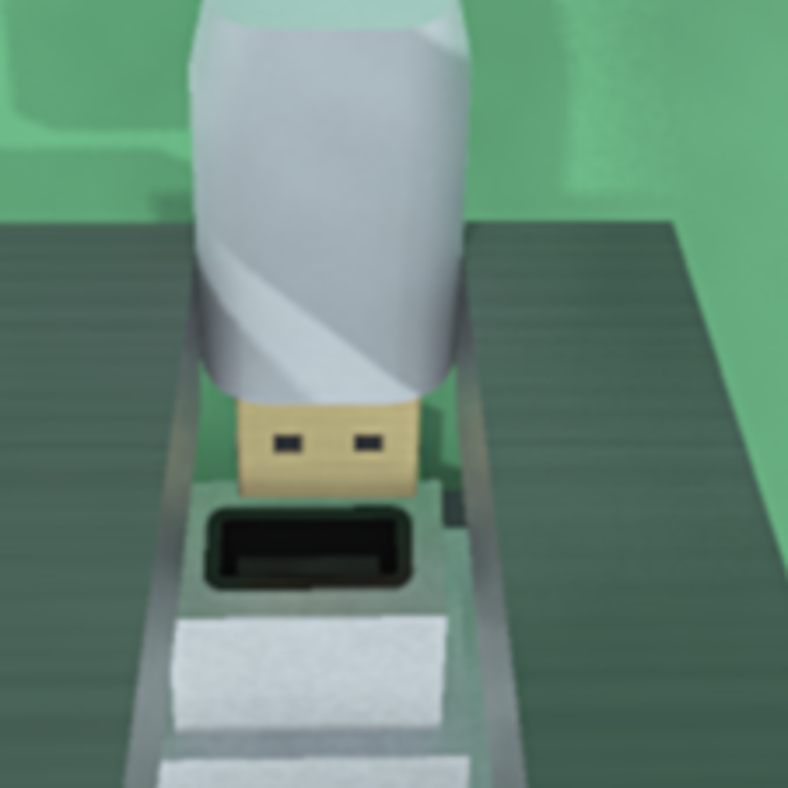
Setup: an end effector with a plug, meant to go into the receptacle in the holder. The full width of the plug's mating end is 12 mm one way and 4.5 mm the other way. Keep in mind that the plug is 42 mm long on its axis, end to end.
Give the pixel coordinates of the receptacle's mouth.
(309, 547)
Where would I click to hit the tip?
(328, 472)
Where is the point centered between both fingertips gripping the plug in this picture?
(329, 298)
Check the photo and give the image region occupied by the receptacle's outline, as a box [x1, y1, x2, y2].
[217, 517, 399, 578]
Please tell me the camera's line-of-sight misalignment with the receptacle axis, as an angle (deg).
37°
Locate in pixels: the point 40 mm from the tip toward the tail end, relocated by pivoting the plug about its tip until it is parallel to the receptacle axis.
(331, 15)
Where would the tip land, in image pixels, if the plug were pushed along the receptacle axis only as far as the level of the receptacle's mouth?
(327, 522)
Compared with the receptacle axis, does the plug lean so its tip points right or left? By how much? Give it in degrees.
0°
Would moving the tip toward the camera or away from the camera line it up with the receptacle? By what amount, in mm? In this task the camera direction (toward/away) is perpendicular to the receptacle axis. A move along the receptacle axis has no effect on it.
Toward, 2.0 mm
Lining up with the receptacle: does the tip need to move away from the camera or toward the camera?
Toward
